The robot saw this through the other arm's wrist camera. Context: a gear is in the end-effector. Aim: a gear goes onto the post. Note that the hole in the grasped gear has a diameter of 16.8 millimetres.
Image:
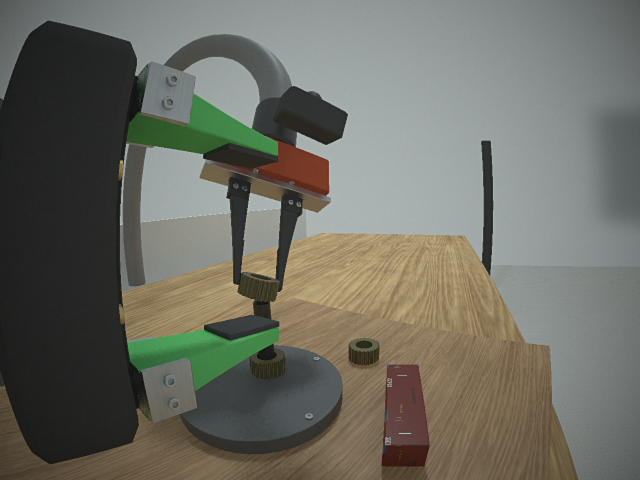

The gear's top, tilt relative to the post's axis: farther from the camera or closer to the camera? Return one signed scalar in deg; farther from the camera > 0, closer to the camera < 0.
+5
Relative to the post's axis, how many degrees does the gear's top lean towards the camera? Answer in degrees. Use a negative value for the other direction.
-5
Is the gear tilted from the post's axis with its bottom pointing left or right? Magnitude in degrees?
17° left
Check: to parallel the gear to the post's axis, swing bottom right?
Yes
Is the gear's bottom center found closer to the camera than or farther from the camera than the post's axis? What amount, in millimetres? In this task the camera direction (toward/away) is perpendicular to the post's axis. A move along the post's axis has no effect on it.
Hard to tell from this view: somewhere between 6 mm closer and 5 mm farther. I'd look again from closer, or from another side.
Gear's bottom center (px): x=256, y=295
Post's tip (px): x=261, y=300
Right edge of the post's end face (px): x=267, y=299
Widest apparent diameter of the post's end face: 13 px
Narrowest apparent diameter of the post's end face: 4 px
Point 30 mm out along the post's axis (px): x=258, y=262
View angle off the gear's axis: 78°
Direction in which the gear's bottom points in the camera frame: [-0.24, 0.97, -0.02]
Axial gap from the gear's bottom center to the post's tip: 5 mm
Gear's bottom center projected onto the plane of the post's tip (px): x=256, y=301
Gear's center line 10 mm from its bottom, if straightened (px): x=255, y=283
